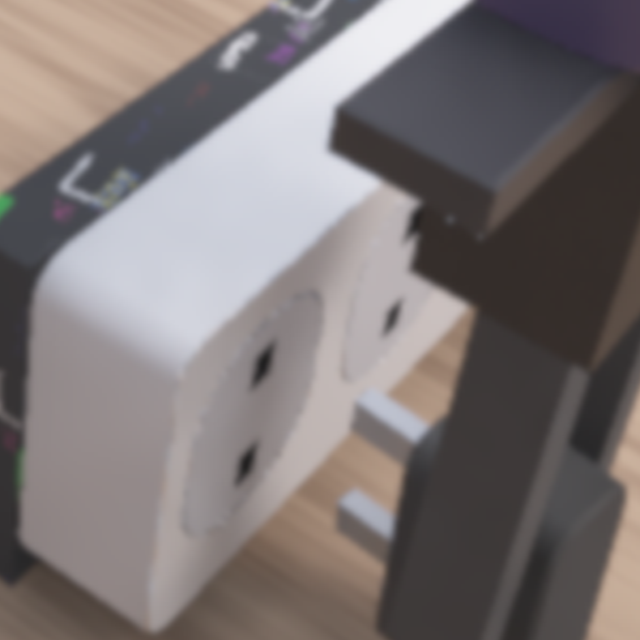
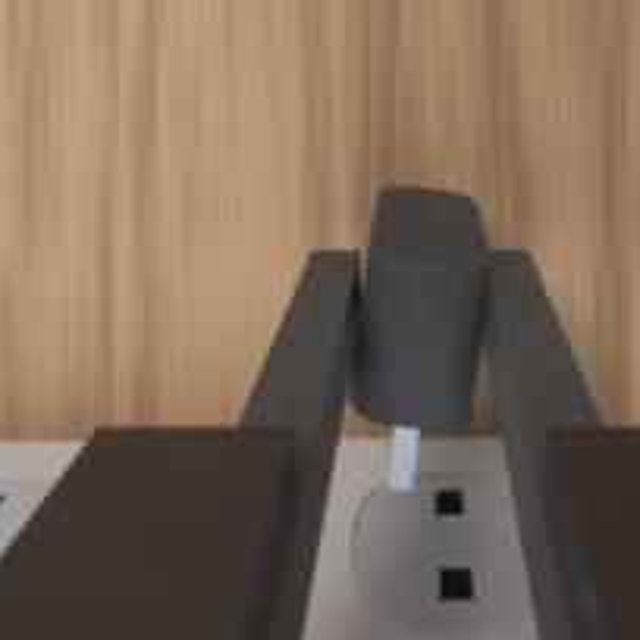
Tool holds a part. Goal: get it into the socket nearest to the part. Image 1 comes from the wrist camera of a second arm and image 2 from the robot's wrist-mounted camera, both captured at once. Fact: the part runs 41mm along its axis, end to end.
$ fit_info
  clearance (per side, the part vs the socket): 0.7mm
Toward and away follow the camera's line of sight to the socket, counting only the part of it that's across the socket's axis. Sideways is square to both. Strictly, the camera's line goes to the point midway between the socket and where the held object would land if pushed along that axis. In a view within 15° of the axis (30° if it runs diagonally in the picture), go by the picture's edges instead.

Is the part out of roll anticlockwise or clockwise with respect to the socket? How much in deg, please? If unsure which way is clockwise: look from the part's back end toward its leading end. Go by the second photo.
clockwise, 1°
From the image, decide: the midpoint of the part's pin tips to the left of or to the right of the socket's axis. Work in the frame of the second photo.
left
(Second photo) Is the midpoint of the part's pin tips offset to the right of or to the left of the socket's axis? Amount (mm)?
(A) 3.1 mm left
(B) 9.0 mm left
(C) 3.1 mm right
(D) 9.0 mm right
B
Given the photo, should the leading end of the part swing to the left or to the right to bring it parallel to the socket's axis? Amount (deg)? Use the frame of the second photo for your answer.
right, 7°
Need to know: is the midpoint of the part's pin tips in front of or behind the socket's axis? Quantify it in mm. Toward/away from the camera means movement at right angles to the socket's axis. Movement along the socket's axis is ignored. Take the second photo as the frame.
behind, 7.2 mm
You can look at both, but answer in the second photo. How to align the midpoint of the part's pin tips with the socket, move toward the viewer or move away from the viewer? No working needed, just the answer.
toward
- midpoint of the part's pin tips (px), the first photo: (350, 458)
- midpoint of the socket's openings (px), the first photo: (254, 415)
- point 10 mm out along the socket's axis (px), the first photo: (308, 449)
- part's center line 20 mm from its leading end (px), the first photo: (452, 531)
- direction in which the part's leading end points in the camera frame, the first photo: [-0.75, -0.44, 0.50]
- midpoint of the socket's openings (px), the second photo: (452, 540)
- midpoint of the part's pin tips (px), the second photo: (401, 442)
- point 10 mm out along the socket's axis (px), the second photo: (452, 482)
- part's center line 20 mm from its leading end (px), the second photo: (414, 335)
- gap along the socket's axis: 13.0 mm
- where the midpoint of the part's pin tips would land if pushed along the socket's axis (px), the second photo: (401, 514)
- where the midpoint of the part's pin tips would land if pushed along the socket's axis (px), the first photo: (281, 416)
